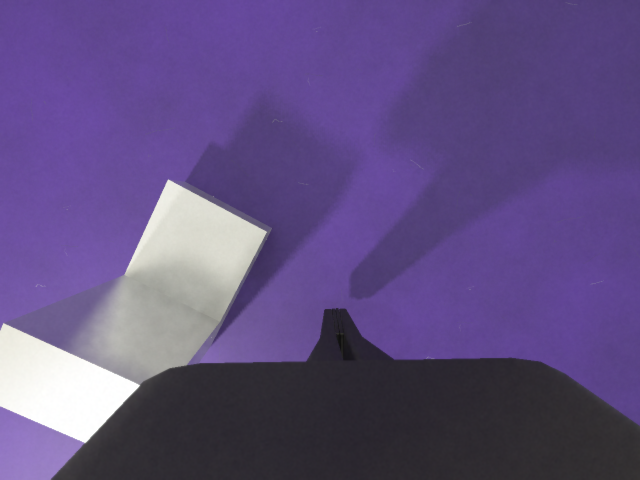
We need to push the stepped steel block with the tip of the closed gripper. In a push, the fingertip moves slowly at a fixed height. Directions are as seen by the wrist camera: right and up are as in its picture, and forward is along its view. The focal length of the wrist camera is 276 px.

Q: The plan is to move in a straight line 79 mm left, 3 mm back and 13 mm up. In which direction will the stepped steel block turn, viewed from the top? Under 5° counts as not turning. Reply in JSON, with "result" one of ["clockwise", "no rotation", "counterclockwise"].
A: {"result": "no rotation"}
